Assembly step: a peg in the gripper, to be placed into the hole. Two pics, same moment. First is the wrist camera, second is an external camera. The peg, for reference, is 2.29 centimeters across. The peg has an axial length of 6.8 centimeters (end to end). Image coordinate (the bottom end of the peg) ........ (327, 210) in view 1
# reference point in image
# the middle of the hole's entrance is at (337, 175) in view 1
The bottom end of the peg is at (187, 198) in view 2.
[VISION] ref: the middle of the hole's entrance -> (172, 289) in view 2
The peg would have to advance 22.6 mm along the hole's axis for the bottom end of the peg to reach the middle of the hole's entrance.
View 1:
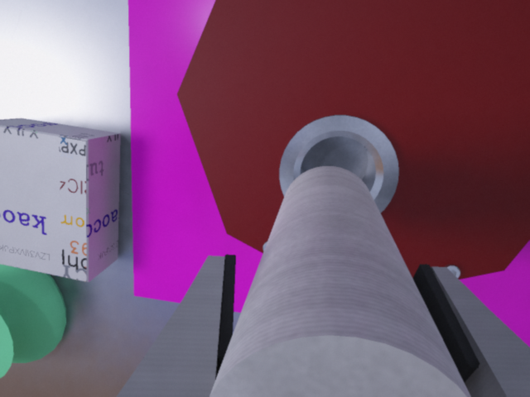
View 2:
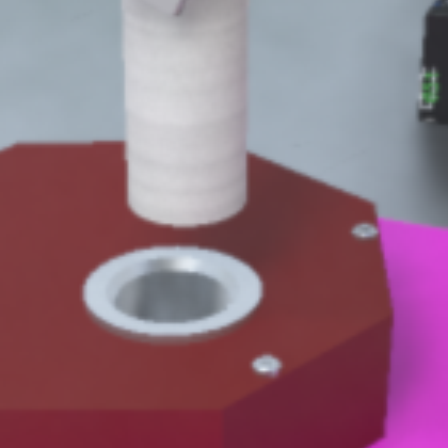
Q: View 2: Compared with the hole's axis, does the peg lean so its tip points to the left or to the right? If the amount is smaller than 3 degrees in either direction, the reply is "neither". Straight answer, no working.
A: neither
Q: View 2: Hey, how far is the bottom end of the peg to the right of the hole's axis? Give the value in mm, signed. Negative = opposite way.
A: 3.2
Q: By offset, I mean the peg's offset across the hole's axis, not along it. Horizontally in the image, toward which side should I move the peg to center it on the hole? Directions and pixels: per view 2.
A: The left.
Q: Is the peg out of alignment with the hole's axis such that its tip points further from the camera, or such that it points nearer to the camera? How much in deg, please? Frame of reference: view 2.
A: 0 degrees
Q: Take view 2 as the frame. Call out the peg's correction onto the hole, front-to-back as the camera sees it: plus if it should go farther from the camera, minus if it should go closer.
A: +4.5 mm
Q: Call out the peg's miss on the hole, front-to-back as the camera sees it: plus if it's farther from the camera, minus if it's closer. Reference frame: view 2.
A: -4.5 mm
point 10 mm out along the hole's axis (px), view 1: (339, 182)
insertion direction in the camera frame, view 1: [0.15, -0.26, 0.95]
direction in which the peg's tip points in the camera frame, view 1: [0.15, -0.26, 0.95]
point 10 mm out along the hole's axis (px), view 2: (171, 245)
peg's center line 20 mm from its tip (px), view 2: (186, 100)
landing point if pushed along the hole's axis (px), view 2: (188, 300)
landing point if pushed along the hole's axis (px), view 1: (326, 188)
